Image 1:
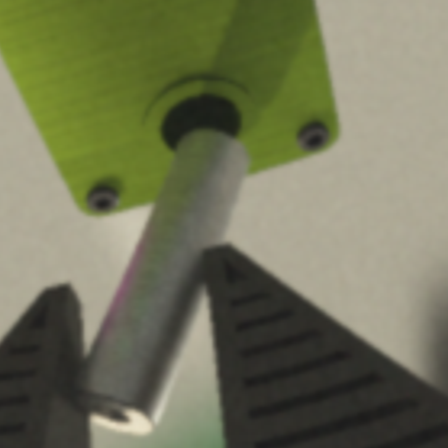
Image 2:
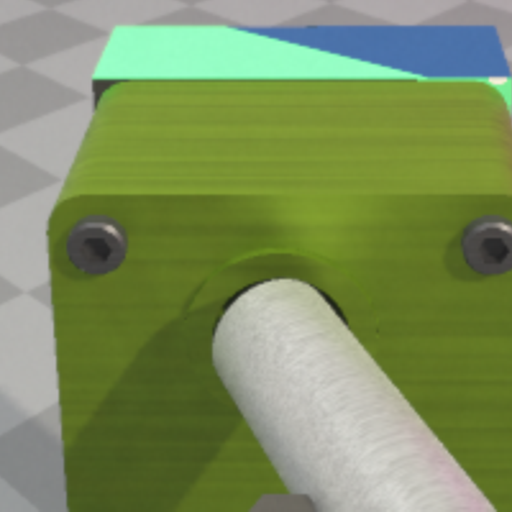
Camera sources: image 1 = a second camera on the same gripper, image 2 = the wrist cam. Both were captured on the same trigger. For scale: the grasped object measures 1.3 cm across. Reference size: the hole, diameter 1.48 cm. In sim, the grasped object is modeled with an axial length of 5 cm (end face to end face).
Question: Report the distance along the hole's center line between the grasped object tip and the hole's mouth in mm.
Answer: 4.5 mm
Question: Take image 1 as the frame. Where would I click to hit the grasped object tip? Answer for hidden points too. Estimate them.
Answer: (213, 155)
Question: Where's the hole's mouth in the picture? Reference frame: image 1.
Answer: (201, 126)
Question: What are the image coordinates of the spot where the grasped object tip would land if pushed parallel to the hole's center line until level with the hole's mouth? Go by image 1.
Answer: (209, 138)
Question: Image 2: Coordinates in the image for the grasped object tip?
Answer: (271, 337)
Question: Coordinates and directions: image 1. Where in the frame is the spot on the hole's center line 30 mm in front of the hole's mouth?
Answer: (230, 253)
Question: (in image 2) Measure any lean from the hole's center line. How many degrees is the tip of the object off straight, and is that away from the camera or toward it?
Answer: 3.7°, away from the camera
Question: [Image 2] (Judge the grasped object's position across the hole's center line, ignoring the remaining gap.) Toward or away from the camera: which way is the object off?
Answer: Toward the camera
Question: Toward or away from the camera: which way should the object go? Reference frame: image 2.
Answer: Away from the camera
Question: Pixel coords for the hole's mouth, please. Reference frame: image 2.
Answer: (281, 338)
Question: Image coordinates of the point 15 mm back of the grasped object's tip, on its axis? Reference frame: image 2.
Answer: (333, 425)
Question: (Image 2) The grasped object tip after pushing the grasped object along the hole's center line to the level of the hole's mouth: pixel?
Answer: (274, 311)
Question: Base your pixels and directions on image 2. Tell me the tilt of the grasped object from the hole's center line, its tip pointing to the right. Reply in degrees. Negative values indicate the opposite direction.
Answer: -25.2
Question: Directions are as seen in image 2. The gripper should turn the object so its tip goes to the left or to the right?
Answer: So the tip goes to the right.
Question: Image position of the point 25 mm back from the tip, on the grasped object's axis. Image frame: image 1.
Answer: (170, 271)
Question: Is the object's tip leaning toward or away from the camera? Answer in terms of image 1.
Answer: It's leaning toward the camera.
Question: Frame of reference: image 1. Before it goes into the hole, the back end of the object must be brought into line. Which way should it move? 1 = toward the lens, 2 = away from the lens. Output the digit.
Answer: 1
